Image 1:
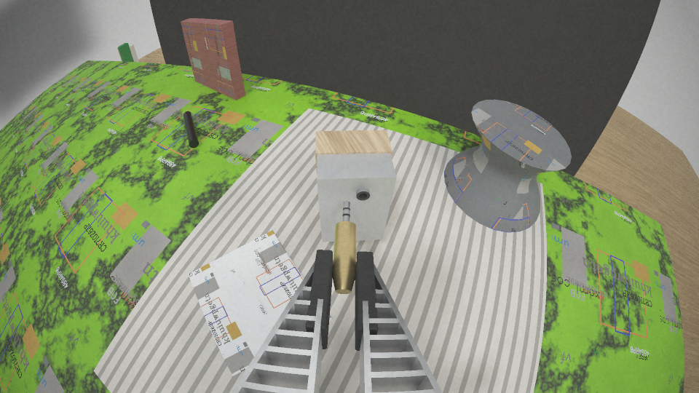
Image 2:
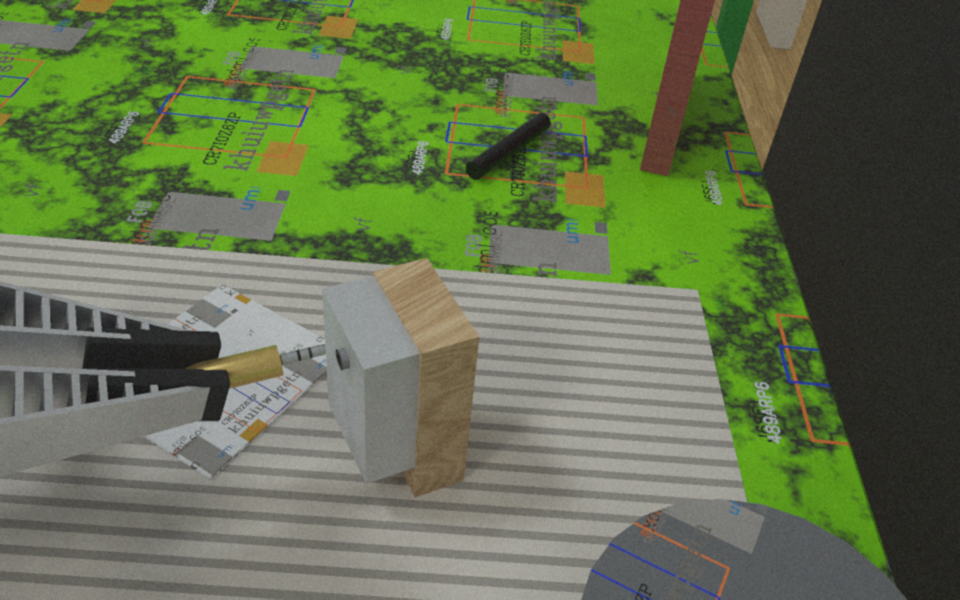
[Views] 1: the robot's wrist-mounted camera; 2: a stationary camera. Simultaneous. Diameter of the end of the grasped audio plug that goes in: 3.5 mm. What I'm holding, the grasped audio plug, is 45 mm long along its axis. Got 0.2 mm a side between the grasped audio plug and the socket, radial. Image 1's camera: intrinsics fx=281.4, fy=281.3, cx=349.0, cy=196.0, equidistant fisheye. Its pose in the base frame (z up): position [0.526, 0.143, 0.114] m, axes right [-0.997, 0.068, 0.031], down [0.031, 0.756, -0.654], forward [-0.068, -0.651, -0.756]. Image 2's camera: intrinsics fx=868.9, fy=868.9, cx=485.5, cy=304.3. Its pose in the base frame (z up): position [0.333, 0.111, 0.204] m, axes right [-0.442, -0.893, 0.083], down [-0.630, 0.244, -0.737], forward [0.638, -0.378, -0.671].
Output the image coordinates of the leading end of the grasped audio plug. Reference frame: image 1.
x=346, y=202
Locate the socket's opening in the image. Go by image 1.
x=363, y=195
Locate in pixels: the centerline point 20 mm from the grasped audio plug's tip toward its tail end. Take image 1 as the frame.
x=345, y=238
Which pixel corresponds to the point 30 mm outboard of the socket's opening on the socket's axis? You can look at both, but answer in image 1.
x=370, y=249
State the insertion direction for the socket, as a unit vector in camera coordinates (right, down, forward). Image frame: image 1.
[-0.07, -0.76, 0.65]
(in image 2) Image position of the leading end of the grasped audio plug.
x=325, y=349
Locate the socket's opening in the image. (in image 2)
x=339, y=359
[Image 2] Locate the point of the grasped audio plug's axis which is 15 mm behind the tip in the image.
x=276, y=360
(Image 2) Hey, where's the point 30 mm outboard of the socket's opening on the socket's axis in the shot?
x=240, y=387
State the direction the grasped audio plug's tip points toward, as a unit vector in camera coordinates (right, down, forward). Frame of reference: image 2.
[0.93, -0.22, 0.28]
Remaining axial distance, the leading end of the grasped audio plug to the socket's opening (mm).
2 mm
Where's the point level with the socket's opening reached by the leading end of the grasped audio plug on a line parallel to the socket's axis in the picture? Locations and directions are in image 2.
x=330, y=347
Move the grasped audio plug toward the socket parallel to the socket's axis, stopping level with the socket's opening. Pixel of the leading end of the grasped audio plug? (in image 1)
x=346, y=199
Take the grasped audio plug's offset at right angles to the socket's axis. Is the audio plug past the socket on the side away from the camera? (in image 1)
Yes
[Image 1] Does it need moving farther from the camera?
No.
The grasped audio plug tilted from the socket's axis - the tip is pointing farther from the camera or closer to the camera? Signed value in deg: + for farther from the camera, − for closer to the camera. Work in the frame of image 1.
-2
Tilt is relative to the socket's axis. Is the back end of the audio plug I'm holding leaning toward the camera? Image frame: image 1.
No.
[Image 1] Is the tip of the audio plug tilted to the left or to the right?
The tip is tilted to the right.
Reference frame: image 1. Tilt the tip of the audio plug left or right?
Left
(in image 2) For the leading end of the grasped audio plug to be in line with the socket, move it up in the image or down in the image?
Down
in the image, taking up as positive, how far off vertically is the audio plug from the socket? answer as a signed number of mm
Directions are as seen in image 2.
+4 mm
